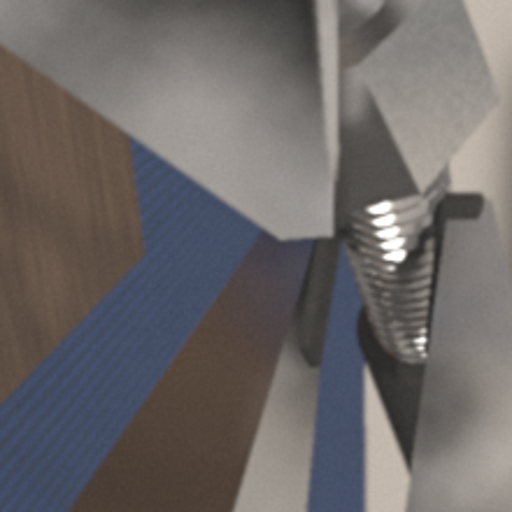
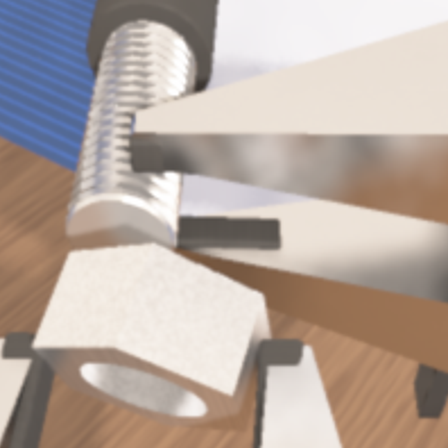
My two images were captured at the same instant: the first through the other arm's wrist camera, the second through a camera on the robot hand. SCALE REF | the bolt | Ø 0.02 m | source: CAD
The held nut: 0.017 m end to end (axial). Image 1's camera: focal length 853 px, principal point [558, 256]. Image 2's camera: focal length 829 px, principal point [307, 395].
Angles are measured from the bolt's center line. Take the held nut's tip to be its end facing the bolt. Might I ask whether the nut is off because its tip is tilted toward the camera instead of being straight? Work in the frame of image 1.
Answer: Yes

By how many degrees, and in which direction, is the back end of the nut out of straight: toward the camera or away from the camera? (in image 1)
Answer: 19°, away from the camera

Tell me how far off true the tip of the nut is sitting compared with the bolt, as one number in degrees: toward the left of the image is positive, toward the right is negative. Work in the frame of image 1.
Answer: -12°

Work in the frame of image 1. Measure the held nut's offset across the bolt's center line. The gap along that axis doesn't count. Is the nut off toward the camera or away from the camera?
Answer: toward the camera

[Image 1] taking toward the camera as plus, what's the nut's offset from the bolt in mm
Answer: +11.2 mm

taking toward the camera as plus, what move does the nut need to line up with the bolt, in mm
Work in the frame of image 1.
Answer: -11.2 mm
